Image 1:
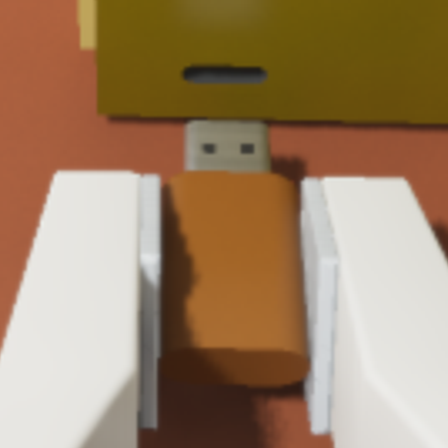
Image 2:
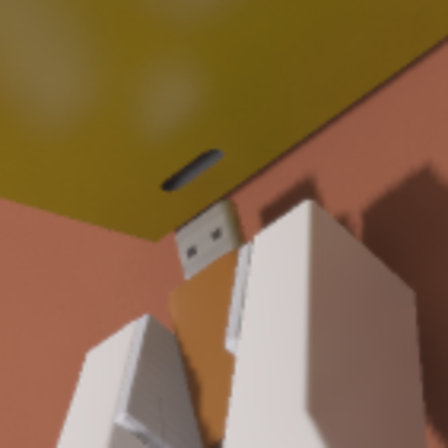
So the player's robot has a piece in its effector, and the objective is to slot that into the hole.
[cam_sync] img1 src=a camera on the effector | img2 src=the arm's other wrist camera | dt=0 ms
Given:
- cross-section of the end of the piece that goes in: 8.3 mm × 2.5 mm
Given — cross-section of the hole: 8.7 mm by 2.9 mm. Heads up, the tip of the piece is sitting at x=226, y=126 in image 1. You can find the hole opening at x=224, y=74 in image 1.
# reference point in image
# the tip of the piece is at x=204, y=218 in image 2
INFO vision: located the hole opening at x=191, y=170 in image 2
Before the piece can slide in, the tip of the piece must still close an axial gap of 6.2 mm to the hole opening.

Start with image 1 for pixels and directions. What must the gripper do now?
It's lined up and straight, so slide it straight in.
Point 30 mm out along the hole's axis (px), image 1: x=232, y=363
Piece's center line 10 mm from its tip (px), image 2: x=226, y=301
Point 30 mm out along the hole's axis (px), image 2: x=258, y=428
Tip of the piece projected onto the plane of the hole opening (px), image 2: x=192, y=170
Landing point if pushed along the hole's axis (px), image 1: x=225, y=74
